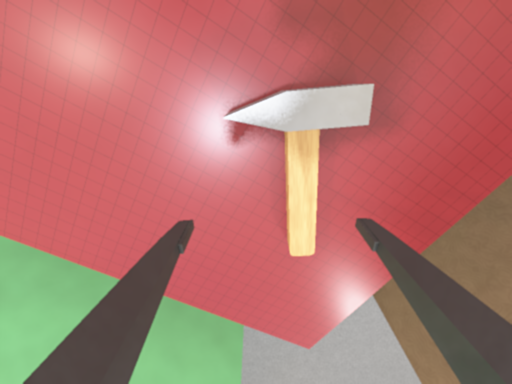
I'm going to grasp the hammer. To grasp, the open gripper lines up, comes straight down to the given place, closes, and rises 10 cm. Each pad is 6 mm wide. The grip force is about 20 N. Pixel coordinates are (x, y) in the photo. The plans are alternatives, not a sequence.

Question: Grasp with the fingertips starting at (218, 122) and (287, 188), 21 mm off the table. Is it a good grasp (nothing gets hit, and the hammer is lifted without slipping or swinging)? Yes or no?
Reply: No

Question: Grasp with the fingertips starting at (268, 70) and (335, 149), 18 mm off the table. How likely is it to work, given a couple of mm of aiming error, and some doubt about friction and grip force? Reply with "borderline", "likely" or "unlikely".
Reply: borderline
